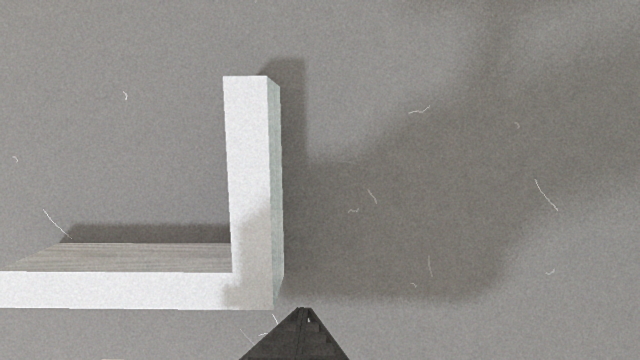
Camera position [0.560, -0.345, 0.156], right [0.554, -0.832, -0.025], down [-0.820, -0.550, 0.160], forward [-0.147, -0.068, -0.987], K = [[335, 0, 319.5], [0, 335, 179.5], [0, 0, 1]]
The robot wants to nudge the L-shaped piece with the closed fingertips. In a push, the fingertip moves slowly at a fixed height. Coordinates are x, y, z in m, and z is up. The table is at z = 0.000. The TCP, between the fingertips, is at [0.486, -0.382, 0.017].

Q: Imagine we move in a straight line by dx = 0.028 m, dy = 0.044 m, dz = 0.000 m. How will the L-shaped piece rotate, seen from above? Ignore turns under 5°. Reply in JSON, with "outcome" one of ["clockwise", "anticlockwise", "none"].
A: {"outcome": "anticlockwise"}

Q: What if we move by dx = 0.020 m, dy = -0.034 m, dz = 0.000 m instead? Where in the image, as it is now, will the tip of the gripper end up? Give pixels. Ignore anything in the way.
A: [392, 317]

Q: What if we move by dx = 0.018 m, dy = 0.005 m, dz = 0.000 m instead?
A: [316, 274]
